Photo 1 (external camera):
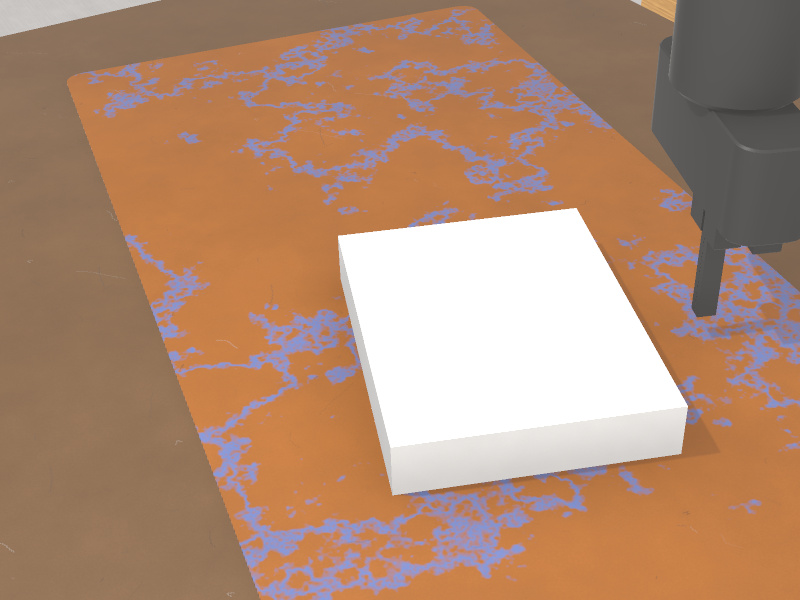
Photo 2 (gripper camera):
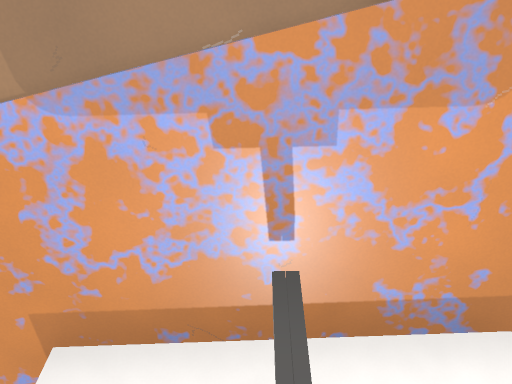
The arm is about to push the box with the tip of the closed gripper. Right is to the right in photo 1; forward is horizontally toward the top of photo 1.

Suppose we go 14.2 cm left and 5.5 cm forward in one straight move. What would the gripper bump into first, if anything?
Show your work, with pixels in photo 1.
Path of the gripper's tip: (703, 312) to (396, 253)
Height above the table: 1.3 cm to 1.3 cm
After 3.9 cm, a finger hits the box at (615, 279).
Answer: The box
